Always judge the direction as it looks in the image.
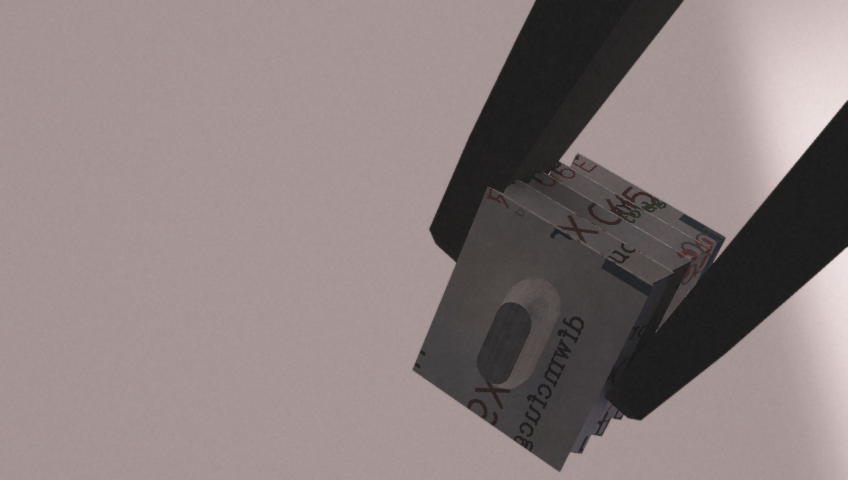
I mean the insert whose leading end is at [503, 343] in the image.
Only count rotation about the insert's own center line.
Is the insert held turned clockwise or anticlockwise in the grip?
anticlockwise
